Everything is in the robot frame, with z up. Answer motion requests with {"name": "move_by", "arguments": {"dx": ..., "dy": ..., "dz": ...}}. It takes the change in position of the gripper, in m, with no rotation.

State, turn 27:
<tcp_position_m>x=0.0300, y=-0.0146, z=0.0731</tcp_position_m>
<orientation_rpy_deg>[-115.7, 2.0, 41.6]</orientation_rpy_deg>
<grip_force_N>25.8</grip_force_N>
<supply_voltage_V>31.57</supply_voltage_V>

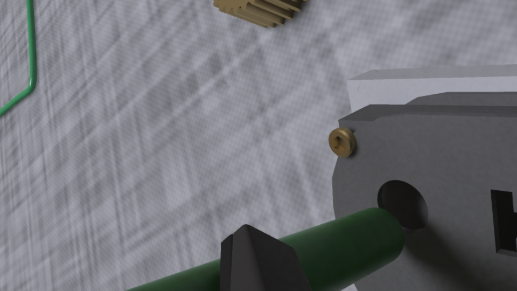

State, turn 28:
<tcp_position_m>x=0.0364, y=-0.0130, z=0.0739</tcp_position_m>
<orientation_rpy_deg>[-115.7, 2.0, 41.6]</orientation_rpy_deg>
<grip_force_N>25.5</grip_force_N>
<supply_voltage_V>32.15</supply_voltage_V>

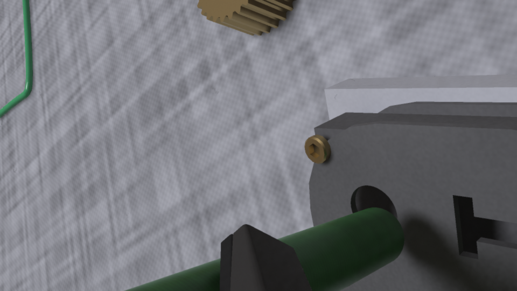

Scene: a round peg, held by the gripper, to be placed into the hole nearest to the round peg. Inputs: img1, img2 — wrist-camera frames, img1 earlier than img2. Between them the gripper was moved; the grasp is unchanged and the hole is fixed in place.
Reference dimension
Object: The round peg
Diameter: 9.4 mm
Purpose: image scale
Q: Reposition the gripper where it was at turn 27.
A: {"name": "move_by", "arguments": {"dx": -0.0064, "dy": -0.0016, "dz": -0.0008}}
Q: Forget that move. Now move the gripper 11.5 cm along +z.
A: {"name": "move_by", "arguments": {"dx": 0.0000, "dy": 0.0000, "dz": 0.1150}}
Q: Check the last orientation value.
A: [-115.7, 2.0, 41.6]
